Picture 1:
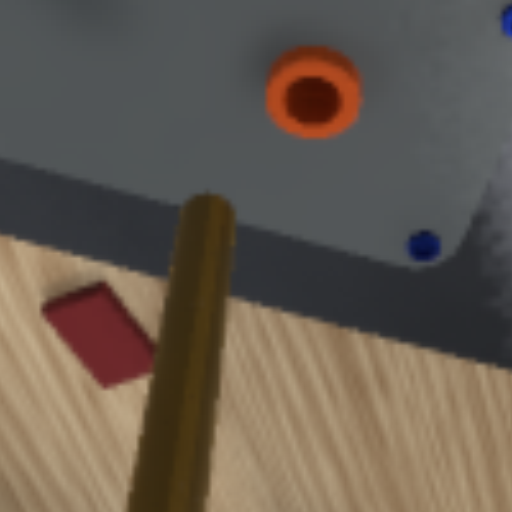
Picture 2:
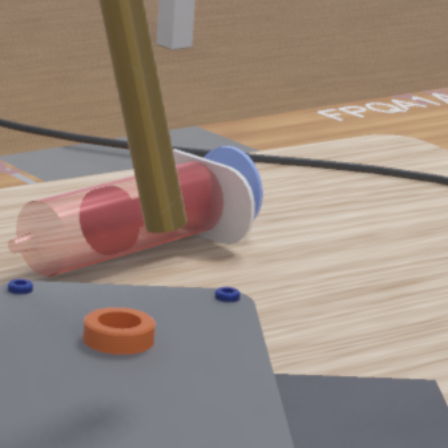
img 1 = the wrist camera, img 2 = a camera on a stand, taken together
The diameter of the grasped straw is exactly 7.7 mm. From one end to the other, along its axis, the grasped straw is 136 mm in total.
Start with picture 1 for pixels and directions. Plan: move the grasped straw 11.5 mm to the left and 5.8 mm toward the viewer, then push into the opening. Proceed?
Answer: No. That move goes the wrong way. Tilt the grasped straw's rear end 2° to the left and 14° away from the viewer, pivoting on its tip. Move the grasped straw 11.5 mm to the right and 5.8 mm toward the viewer. Then guide it straight in.
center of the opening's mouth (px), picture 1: (312, 101)
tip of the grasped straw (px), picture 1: (207, 219)
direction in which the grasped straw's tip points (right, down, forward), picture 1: [0.12, -0.39, 0.91]
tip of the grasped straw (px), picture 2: (166, 225)
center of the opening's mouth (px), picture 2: (119, 320)
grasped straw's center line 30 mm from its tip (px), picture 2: (134, 66)
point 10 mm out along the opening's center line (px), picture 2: (122, 271)
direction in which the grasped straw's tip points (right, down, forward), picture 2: [0.21, 0.92, 0.32]
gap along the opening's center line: 23.3 mm
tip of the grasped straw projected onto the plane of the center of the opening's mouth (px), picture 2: (158, 343)
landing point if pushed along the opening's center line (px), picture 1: (228, 120)
